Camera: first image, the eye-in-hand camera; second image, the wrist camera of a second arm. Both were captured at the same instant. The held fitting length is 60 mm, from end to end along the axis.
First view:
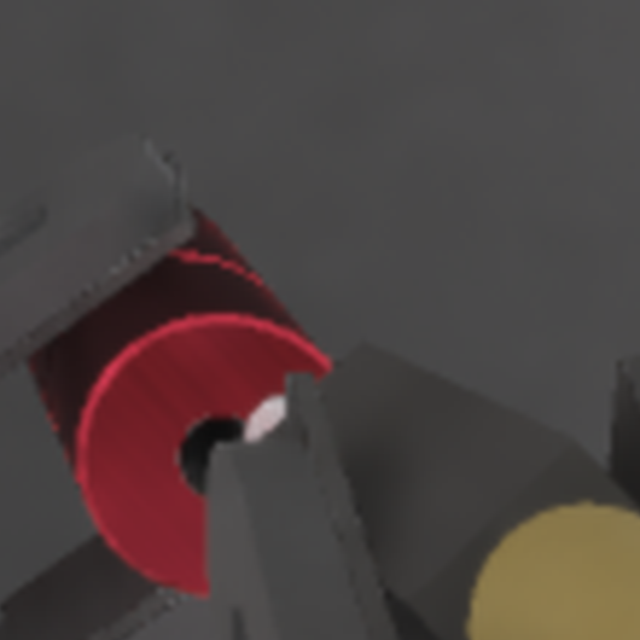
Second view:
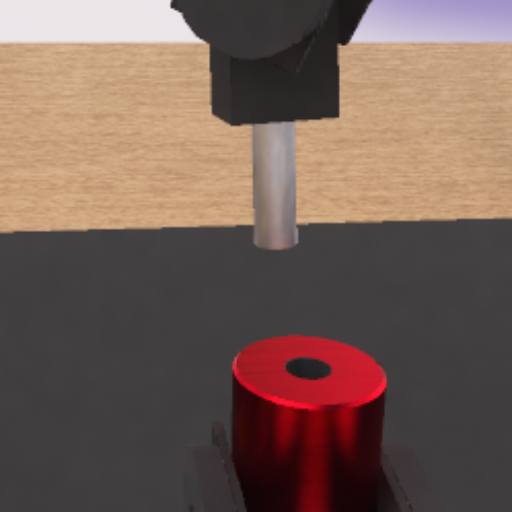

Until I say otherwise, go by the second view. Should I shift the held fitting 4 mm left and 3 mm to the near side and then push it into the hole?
No. That move goes the wrong way. Swing the held fitting's rear end 3° right and 7° to the near side, pivoting on its leading end. Move the held fitting 4 mm right and 3 mm to the near side. Then push it straight in.
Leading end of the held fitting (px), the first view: (287, 439)
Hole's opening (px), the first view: (222, 458)
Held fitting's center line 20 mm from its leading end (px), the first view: (408, 514)
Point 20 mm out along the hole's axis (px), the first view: (289, 568)
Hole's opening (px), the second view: (308, 368)
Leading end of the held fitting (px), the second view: (275, 244)
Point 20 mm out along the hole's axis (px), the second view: (315, 204)
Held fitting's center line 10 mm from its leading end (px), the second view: (273, 158)
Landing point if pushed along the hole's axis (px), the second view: (271, 352)
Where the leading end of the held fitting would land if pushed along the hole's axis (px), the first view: (241, 373)

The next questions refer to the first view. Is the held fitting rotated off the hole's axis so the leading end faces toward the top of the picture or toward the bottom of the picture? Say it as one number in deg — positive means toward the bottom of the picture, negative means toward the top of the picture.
6

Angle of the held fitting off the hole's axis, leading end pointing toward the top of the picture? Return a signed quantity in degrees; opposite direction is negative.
-6
